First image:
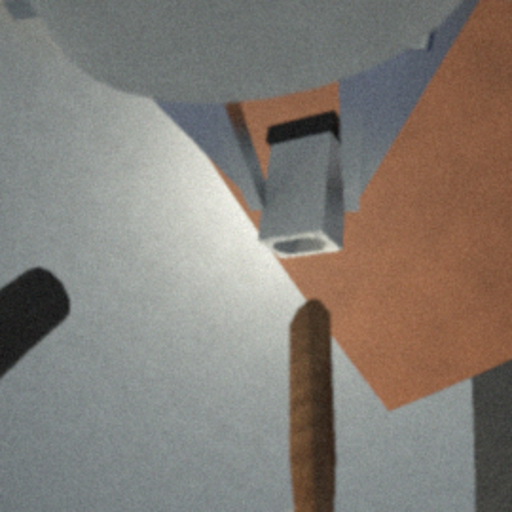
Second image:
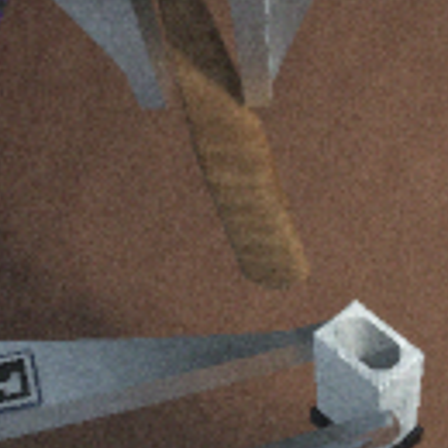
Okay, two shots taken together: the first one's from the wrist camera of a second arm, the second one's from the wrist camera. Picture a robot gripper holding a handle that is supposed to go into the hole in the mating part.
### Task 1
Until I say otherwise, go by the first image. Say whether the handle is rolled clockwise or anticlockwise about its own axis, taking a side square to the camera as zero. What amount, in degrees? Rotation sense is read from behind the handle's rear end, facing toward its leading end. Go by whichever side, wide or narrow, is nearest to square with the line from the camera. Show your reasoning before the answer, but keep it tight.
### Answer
Across its leading end, its midline runs from [302, 304] to [315, 307]
Square to the camera, that would run from [301, 306] to [316, 306]
So it's rolled about 29° clockwise
=> 29° clockwise
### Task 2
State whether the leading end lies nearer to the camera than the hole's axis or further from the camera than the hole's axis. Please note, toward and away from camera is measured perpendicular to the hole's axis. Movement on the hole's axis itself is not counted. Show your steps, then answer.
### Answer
The first image: leading end at [309, 306], hole at [299, 246]
The second image: leading end at [279, 282], hole at [368, 342]
Let g be the gap along the axis, d the offset away from the first image's camera, and s the offset to the right in the first image
s ≈ 4.0 mm
In the first image it looks 15.2 mm out along the axis: 0.91 g + 0.41 d - 0.01 s = 15.2
In the second image it looks -19.2 mm across the axis (right is positive): 0.96 d - 0.29 s = -19.2
Solving: g = 25.2 mm, d = -18.8 mm
=> Nearer
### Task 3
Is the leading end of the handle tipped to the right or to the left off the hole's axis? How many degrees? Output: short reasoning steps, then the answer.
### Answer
Leading end at [309, 306]
30 mm back along its center line: [311, 420]
If it were straight, that would be at [301, 422]
The difference has a component of 9.4 px to the right
At about 4.25 px/mm, that's 9.4 / 4.25 = 2.2 mm
Its rear end leans asin(2.2 / 30) = 4° that way, so its leading end points to the left
=> 4° left
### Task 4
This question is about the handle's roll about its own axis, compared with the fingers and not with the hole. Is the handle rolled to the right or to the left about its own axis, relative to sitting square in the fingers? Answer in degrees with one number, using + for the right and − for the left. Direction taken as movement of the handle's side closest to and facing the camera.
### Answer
14
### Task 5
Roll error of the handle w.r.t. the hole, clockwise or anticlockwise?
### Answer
Anticlockwise
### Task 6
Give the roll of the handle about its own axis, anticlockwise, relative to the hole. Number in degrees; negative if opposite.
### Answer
34
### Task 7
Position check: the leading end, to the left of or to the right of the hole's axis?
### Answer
Right
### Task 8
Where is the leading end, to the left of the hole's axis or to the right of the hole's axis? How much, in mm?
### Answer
4.0 mm right
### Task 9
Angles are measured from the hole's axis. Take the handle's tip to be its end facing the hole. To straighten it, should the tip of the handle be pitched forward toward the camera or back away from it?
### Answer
The tip should be pitched forward toward the camera.
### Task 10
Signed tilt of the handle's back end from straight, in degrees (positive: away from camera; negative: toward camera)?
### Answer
-9°
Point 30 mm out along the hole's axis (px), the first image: [291, 340]
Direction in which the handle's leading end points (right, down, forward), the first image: [-0.06, -0.80, 0.60]
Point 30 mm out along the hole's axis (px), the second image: [369, 263]
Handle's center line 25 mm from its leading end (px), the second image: [251, 202]
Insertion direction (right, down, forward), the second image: [0.04, 0.75, 0.66]
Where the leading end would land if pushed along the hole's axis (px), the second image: [286, 346]
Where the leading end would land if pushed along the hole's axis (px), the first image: [316, 219]
